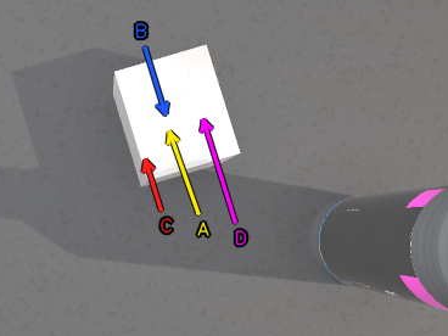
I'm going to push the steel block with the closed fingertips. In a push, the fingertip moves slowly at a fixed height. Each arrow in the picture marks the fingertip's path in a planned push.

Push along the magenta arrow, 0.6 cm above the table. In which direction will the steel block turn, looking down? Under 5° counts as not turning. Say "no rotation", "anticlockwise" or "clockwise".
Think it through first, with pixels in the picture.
The push goes from (235, 222) to (203, 120).
In the picture, it goes mostly up.
The center of mass is at (171, 120). Projected to the push's height, it's at (167, 126).
The push's line passes right of the center of mass.
Pushing up, right of the center of mass, turns it counterclockwise.
Answer: anticlockwise
